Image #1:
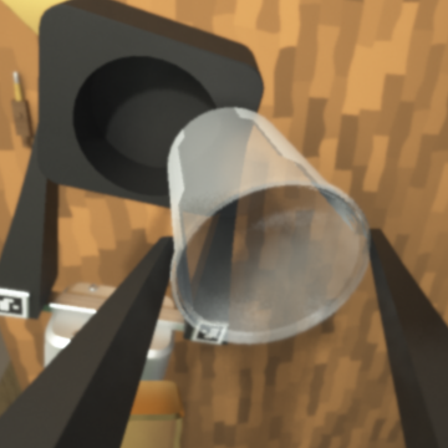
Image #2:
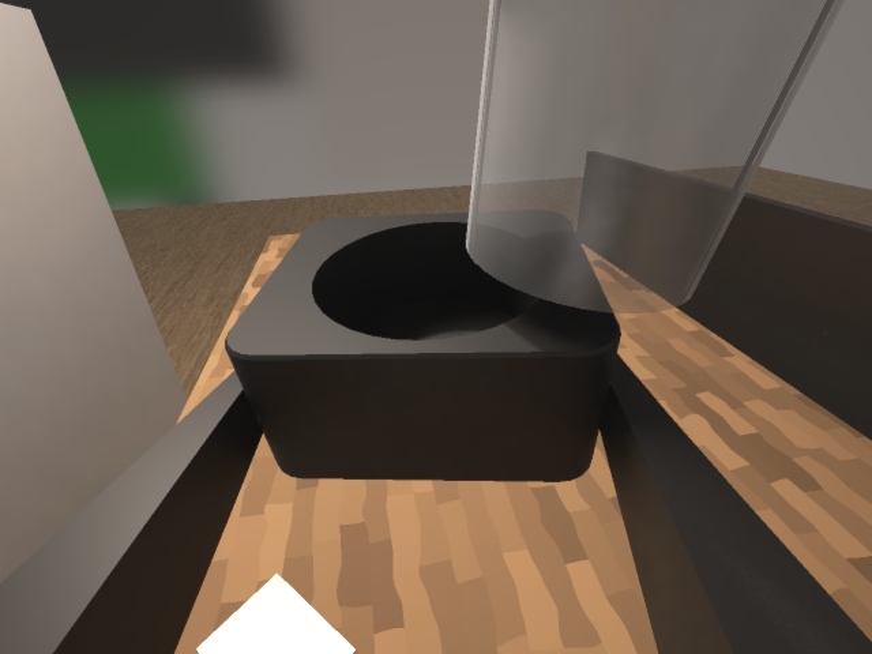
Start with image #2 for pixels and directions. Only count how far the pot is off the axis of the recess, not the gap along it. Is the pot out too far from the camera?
No

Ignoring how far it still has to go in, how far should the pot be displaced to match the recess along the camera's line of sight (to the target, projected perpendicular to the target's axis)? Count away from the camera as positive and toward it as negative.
+1.4 mm

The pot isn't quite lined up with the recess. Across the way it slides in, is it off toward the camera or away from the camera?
toward

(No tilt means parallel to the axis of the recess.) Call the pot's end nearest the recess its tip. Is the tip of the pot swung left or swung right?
It's swung left.

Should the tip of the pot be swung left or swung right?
It should be swung right.

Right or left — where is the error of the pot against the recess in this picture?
Right

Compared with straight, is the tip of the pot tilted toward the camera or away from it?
The tip is tilted 4° toward the camera.

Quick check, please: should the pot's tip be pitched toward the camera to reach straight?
No

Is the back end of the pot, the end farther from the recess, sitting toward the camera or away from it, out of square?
Away from it
